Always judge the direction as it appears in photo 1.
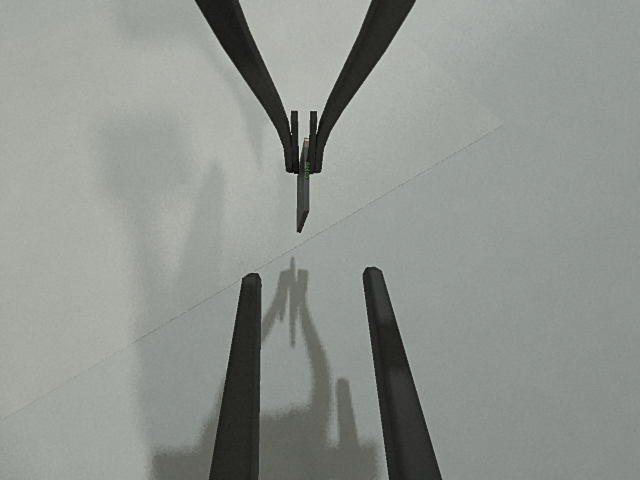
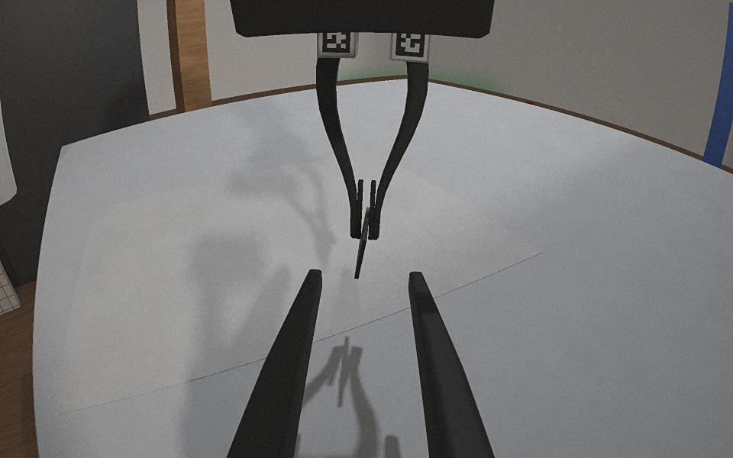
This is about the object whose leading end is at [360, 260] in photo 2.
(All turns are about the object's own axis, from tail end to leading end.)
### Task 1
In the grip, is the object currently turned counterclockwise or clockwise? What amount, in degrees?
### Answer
8° clockwise

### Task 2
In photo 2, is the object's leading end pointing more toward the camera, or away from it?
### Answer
toward

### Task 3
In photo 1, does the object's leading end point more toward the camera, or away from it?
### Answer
toward
